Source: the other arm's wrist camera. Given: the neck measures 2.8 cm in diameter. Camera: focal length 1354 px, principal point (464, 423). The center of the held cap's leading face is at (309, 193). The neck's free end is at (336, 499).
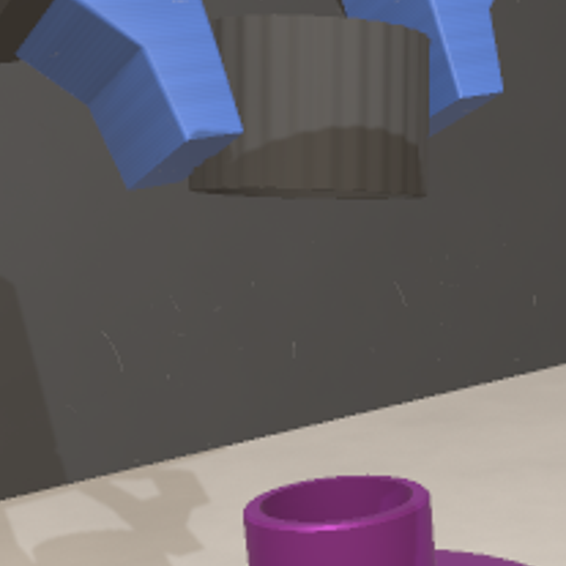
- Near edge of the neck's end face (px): (338, 524)
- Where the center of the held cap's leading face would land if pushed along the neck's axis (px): (337, 496)
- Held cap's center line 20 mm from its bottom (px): (309, 50)
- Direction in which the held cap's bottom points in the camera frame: [-0.02, 0.99, 0.12]

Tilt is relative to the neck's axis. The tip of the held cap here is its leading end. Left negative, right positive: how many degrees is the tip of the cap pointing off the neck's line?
-6°

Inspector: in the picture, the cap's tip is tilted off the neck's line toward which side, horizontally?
Left

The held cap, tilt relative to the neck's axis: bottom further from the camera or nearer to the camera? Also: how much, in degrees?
Nearer, 5 deg
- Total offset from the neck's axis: 1.2 mm
